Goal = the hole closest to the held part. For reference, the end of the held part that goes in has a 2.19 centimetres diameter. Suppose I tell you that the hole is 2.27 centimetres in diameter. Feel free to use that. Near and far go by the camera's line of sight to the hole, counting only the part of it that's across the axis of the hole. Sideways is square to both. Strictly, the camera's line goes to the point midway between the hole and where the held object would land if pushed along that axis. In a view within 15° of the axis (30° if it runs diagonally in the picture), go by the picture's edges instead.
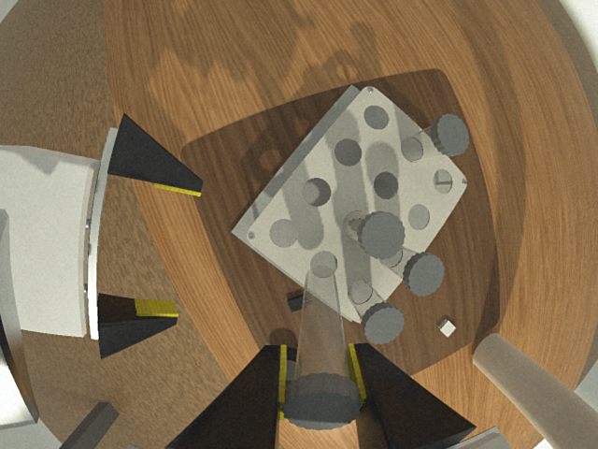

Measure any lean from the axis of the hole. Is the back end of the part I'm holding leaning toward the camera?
No.
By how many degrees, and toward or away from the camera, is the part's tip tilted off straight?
5 degrees, toward the camera.
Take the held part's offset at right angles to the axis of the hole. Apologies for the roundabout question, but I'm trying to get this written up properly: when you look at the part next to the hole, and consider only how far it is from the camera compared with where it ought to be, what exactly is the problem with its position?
It's too far from the camera
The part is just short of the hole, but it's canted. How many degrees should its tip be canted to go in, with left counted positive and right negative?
+8°
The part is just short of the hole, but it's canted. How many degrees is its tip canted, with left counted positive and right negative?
-8°
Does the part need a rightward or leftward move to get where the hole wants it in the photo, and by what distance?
Rightward, 6.7 mm
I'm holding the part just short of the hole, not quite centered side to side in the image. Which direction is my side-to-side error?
Leftward.
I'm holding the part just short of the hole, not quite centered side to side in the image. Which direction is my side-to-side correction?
Rightward.
